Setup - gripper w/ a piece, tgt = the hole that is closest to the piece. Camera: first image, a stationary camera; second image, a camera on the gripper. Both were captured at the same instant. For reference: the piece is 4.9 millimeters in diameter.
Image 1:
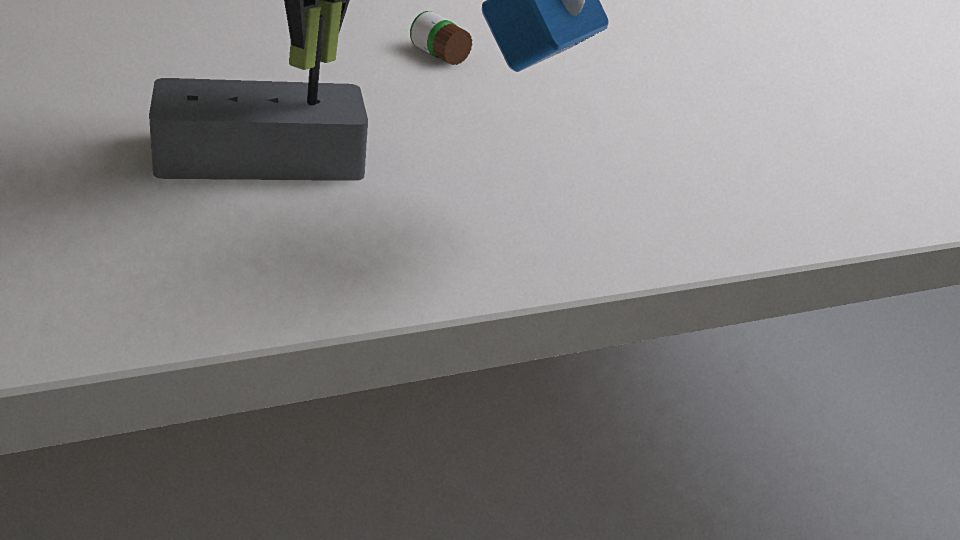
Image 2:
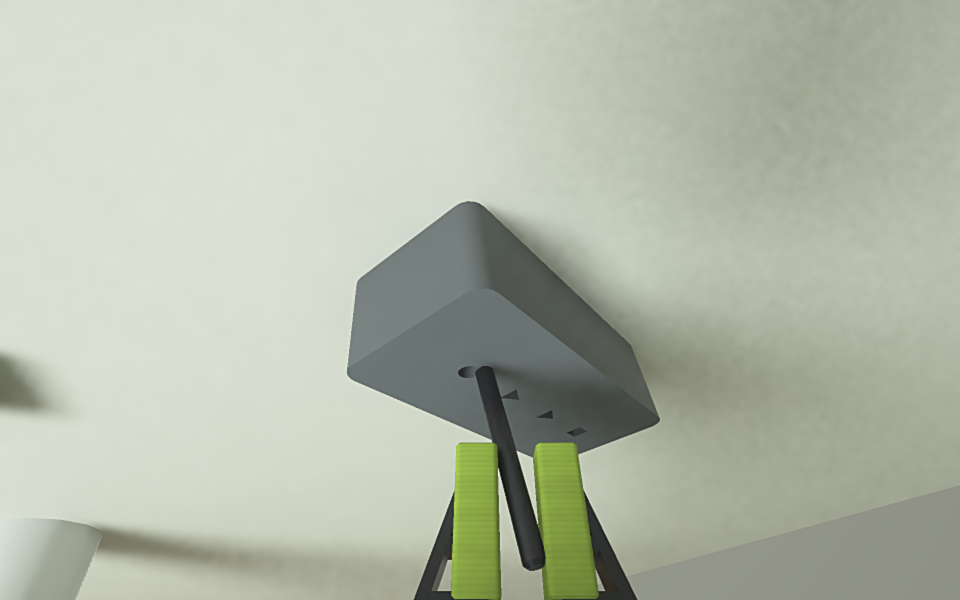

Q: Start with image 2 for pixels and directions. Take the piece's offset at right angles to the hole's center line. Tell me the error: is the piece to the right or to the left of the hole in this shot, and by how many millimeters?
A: To the right, 4.0 millimeters

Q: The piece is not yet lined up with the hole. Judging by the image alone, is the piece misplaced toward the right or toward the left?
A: Toward the right

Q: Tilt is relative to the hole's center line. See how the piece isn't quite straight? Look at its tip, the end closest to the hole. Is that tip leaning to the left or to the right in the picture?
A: Left

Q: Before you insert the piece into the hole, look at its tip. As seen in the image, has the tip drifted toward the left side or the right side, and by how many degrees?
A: The left side, 6.1 degrees

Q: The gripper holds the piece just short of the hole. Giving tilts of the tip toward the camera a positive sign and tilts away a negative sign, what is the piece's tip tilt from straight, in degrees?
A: -6.7°

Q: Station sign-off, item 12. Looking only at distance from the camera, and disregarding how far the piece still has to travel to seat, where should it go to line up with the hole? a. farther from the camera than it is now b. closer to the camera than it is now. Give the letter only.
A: a

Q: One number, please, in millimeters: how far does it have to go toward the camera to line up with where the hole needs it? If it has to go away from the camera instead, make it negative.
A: -1.0 mm
